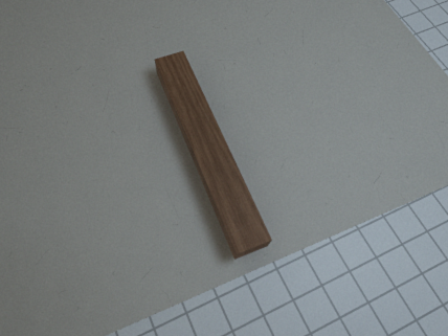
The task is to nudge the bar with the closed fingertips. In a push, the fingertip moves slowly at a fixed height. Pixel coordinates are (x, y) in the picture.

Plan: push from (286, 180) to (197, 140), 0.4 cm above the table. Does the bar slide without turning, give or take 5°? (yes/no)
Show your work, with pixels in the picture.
In the picture, it goes mostly left.
The center of mass is at (206, 145).
The push's line passes through the center of mass.
Pushing left, through the center of mass, slides it with almost no turn.
Answer: yes
